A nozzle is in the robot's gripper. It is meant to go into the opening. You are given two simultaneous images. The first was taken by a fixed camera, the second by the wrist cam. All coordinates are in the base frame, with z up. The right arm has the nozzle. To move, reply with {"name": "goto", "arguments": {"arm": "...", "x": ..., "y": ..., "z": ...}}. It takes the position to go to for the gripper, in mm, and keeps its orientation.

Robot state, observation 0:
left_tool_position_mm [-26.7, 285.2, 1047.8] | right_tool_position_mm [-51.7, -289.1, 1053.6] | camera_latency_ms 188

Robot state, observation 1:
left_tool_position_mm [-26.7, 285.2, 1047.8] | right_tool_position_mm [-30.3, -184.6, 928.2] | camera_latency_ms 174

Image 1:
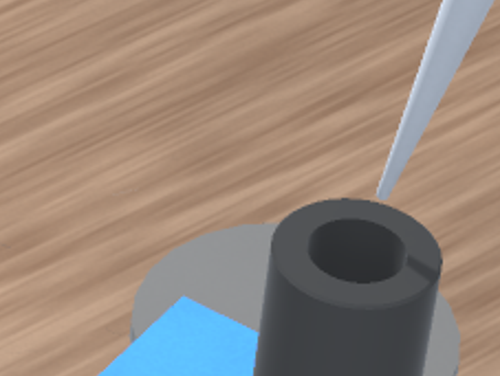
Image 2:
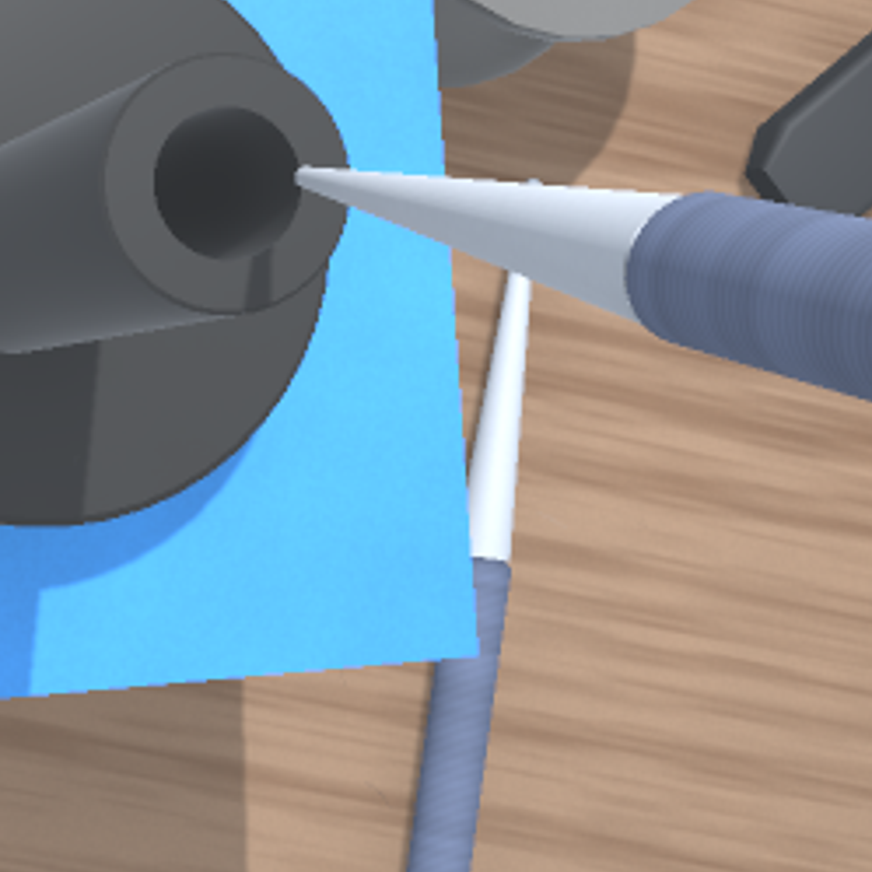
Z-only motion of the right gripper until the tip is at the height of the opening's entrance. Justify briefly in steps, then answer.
Now at [-30.3, -184.6, 928.2]
Move by [0.0, 0.0, -6.7]
x: -30.3 + 0.0 = -30.3
y: -184.6 + 0.0 = -184.6
z: 928.2 - 6.7 = 921.5
=> {"name": "goto", "arguments": {"arm": "right", "x": -30.3, "y": -184.6, "z": 921.5}}
